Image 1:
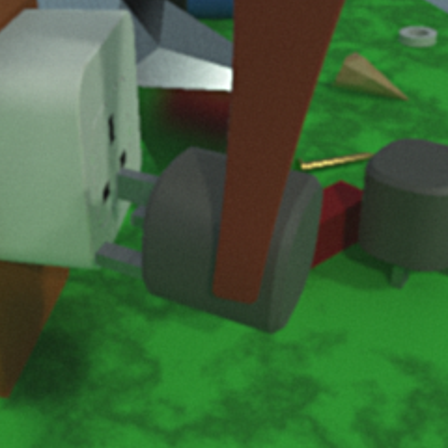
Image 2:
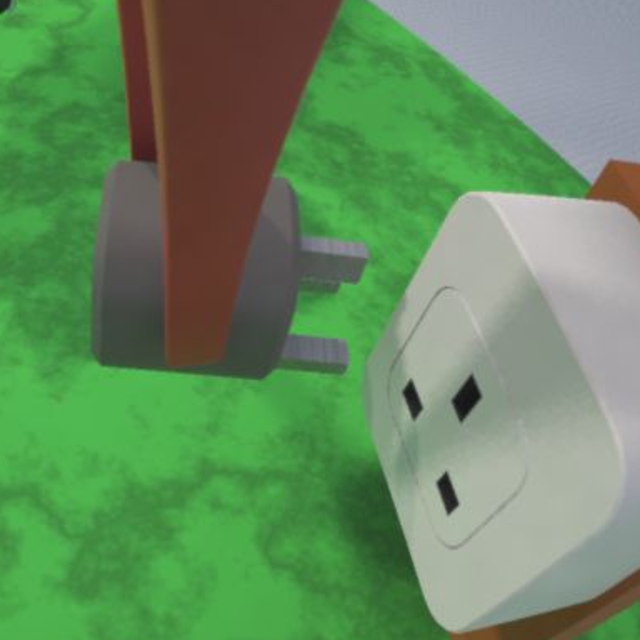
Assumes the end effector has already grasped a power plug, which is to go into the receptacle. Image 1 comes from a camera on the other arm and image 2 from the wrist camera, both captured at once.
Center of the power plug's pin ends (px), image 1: (117, 205)
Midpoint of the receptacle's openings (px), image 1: (113, 150)
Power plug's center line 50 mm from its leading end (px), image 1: (291, 253)
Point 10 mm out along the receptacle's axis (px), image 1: (143, 152)
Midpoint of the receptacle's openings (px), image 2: (449, 420)
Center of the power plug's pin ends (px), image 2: (353, 288)
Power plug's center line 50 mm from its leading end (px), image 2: (112, 264)
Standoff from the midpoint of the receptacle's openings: 10 mm
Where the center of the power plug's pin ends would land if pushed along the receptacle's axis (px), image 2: (395, 287)
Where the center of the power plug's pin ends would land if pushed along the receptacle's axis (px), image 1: (84, 202)

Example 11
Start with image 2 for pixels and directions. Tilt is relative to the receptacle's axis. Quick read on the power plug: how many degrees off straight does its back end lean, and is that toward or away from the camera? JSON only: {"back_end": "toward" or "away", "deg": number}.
{"back_end": "away", "deg": 11}

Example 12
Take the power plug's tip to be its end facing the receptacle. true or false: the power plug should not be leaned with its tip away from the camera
false

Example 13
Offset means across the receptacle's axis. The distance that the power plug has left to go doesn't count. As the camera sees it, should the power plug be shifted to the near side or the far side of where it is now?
the near side

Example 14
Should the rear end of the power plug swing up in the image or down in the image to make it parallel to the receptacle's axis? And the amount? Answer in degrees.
Down, 8°

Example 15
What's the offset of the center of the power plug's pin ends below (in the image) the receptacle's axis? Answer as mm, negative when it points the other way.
-27

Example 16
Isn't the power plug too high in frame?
Yes
